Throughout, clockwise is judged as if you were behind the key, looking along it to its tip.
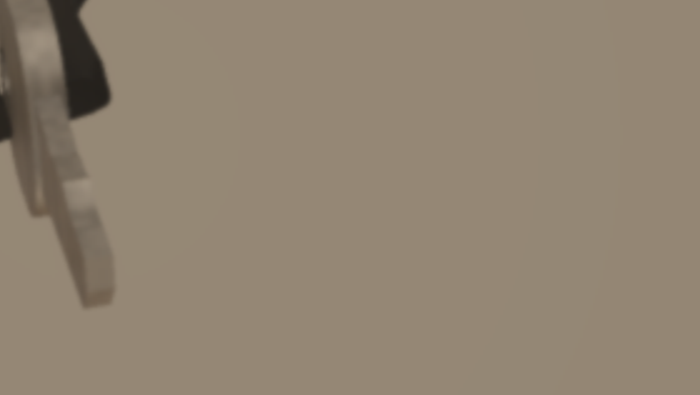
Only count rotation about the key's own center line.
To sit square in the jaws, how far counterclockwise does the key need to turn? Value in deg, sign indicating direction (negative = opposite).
-9
